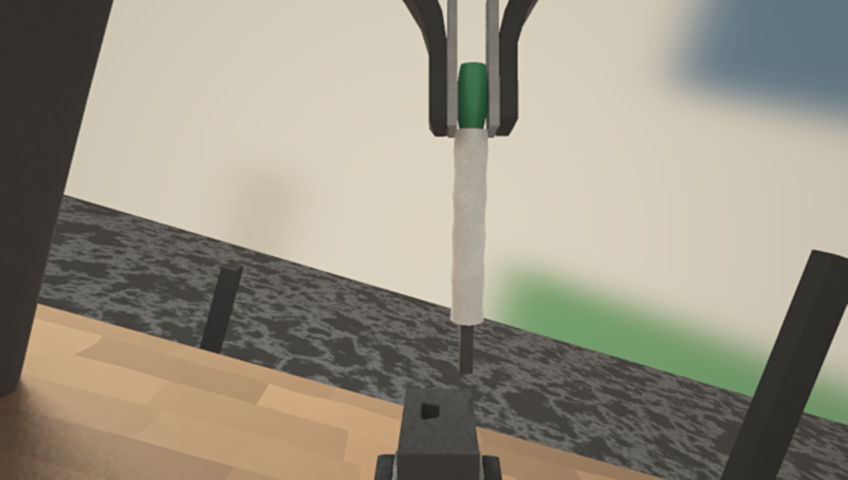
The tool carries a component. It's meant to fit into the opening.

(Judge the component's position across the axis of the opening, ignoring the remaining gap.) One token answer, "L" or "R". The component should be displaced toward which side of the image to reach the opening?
L

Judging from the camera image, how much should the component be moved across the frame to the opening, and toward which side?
7.9 mm toward the left

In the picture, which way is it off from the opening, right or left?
right

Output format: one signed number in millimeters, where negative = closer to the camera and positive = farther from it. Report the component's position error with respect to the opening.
8.3

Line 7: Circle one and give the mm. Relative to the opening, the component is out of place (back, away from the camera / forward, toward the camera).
Back, away from the camera, 8.3 mm

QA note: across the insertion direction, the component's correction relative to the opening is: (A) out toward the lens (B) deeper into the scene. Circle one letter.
A
